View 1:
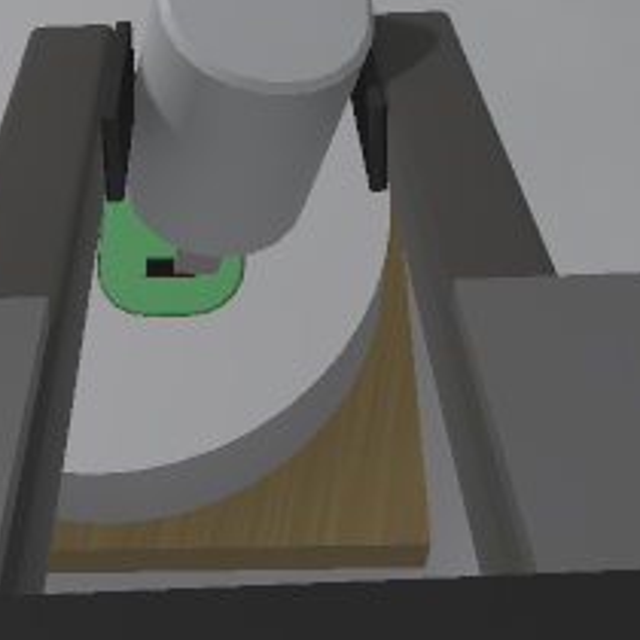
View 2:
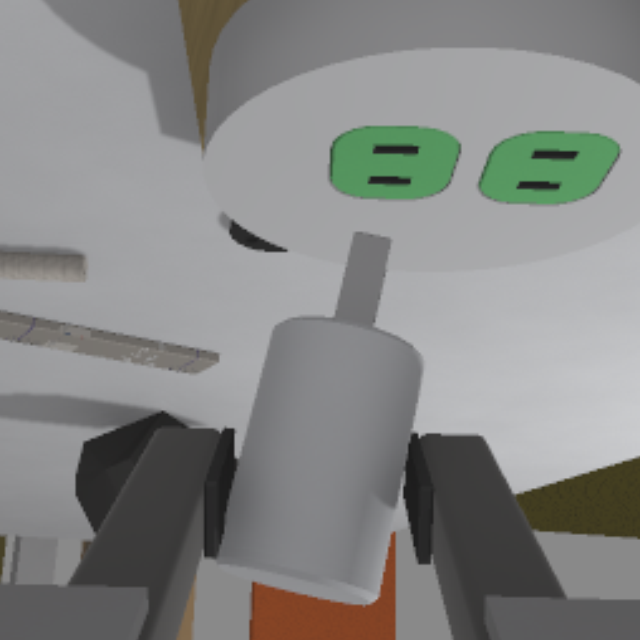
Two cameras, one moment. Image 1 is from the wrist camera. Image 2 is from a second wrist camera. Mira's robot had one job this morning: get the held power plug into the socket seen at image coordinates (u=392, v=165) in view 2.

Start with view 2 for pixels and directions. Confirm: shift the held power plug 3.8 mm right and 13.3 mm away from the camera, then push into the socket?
No. Swing the held power plug's rear end 12° right, pivoting on its tip. Then make that move, and slide it straight in.
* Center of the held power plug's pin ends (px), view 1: (193, 231)
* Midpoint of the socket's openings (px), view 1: (172, 232)
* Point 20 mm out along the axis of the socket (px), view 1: (164, 168)
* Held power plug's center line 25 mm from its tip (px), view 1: (222, 137)
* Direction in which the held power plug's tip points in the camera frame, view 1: [-0.18, 0.64, 0.75]
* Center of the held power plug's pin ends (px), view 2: (371, 250)
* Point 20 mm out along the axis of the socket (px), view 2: (392, 262)
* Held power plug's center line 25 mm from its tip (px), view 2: (339, 389)
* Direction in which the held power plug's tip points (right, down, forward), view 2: [0.22, -0.91, 0.34]
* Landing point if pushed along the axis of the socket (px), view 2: (371, 130)
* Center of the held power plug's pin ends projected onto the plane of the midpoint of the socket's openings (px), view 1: (201, 304)
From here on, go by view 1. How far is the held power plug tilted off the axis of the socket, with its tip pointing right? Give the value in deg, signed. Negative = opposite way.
-12
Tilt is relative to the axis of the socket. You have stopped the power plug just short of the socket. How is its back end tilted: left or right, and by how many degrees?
Right, 12°
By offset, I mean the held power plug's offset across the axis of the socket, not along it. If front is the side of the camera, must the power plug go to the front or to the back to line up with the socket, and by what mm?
To the back, 13.5 mm.
